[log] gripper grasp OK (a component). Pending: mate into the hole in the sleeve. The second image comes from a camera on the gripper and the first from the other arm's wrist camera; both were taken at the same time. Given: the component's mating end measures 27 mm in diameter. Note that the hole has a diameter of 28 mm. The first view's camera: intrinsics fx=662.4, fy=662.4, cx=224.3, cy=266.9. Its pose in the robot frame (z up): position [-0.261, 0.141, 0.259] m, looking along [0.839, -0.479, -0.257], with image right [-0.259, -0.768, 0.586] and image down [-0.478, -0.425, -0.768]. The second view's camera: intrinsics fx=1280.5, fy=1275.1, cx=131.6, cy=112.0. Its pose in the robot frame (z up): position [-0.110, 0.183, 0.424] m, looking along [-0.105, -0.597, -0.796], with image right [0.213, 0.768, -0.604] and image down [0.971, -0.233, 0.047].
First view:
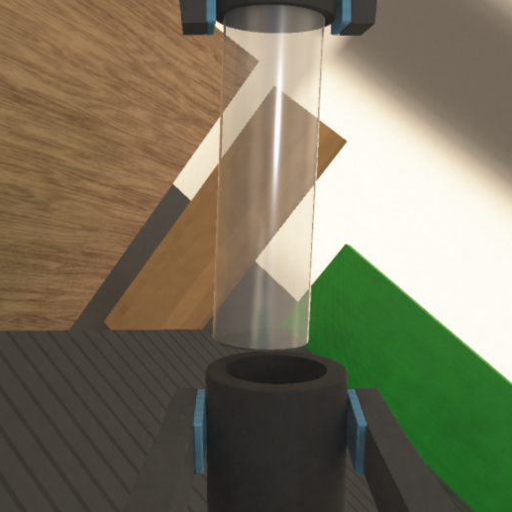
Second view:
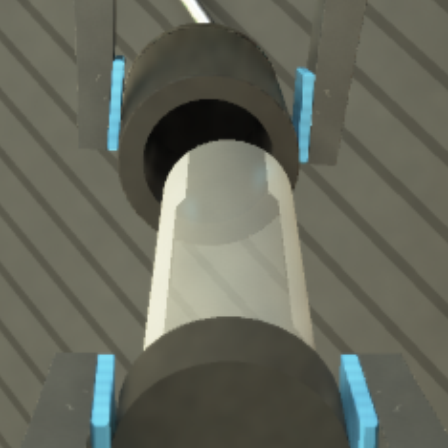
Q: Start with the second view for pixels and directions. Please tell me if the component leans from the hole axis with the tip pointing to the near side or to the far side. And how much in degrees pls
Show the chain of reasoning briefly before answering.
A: Tip at (227, 199)
50 mm back along its center line: (228, 303)
If it were straight, that would be at (241, 298)
The difference has a component of 2.9 px to the far side
At about 5.35 px/mm, that's 2.9 / 5.35 = 0.5 mm
Its tail end leans asin(0.5 / 50) = 1° that way, so its tip points to the near side
Answer: 1 degree to the near side

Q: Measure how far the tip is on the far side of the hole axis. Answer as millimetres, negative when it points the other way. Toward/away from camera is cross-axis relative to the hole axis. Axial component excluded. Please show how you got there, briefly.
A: The second view: tip at (227, 199), hole at (208, 162)
The first view: tip at (260, 341), hole at (276, 368)
Let g be the gap along the axis, d the offset away from the second view's camera, and s the offset to the right in the second view
s ≈ 2.9 mm
In the second view it looks 8.2 mm out along the axis: 0.32 g + 0.95 d - 0.02 s = 8.2
In the first view it looks 7.5 mm out along the axis: 0.96 g + 0.27 d - 0.07 s = 7.5
Solving: g = 6.2 mm, d = 6.6 mm
Answer: +6.6

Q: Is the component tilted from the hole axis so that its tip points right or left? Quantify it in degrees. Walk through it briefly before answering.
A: Tip at (227, 199)
50 mm back along its center line: (228, 303)
If it were straight, that would be at (241, 298)
The difference has a component of 13.7 px left
At about 5.85 px/mm, that's 13.7 / 5.85 = 2.3 mm
Its tail end leans asin(2.3 / 50) = 3° that way, so its tip points right
Answer: 3 degrees right
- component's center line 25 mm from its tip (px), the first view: (263, 253)
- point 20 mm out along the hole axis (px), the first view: (276, 296)
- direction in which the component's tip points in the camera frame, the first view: [-0.04, 0.99, 0.11]
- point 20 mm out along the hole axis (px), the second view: (212, 193)
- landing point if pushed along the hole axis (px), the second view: (226, 189)
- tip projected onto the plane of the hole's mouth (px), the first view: (260, 362)

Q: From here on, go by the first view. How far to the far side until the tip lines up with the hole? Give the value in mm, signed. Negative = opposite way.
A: -5.7

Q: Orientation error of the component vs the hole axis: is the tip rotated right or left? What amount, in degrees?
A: 2 degrees left

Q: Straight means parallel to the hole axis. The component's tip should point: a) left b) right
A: b
